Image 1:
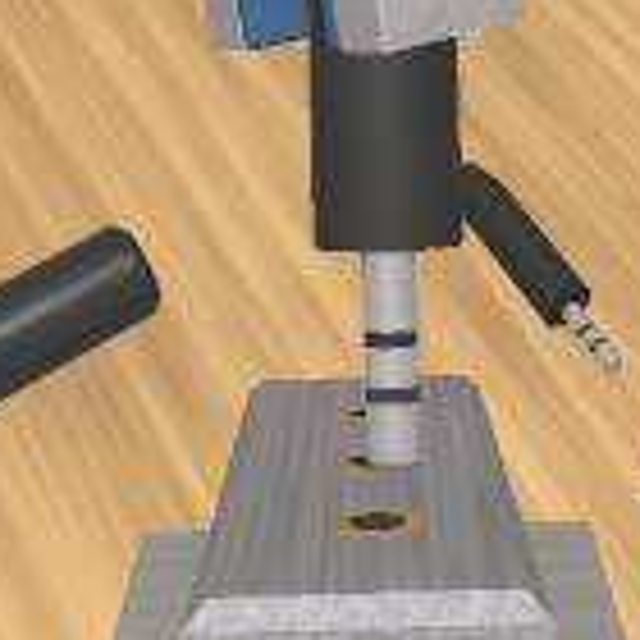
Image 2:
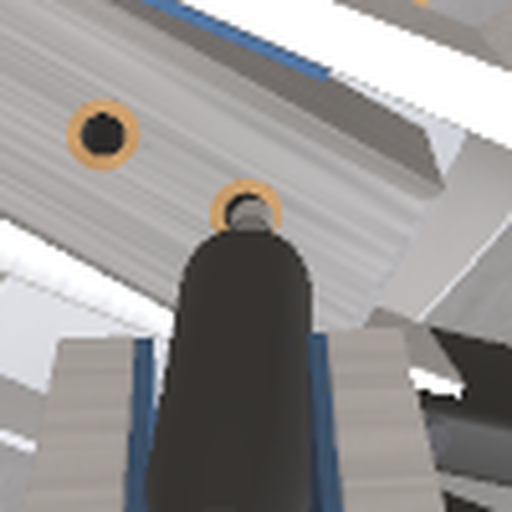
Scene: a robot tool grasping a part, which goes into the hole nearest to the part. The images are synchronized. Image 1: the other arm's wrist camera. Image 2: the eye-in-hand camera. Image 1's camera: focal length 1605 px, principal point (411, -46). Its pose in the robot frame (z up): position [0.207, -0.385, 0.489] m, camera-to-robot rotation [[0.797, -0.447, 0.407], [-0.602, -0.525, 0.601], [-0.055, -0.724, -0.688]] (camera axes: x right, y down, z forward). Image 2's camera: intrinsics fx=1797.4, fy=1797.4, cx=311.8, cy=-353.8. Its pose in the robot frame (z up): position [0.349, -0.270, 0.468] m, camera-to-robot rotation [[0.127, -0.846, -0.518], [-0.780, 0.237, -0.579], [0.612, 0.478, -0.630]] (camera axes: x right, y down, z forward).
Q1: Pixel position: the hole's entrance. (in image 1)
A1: (377, 521)
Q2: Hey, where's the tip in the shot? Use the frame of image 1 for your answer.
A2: (394, 467)
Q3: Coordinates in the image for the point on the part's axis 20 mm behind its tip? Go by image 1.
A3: (385, 151)
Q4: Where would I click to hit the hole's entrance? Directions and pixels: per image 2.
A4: (246, 214)
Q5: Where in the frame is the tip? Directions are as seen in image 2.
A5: (252, 218)
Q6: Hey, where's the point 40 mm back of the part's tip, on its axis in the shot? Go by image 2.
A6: (228, 476)
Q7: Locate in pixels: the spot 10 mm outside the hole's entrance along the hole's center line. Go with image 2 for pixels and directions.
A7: (247, 265)
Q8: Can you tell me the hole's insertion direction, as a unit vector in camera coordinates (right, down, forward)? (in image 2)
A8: [-0.05, -0.09, 0.99]
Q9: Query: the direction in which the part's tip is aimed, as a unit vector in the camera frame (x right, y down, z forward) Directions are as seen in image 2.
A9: [0.00, -0.07, 1.00]
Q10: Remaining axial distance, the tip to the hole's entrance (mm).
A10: 3.4 mm
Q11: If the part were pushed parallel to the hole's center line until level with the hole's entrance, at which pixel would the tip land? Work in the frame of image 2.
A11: (252, 201)
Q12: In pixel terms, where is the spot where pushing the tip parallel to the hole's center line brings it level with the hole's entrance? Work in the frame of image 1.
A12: (395, 520)
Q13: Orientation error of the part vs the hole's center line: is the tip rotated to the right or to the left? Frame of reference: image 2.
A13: Right
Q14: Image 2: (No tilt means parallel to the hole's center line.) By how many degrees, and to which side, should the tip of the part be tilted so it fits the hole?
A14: 3.1° to the left
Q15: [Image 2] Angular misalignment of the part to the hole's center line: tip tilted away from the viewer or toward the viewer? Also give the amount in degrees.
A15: Away, 1.3°
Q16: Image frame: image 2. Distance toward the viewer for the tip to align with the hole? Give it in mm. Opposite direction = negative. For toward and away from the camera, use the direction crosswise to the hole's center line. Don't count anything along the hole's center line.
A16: -1.1
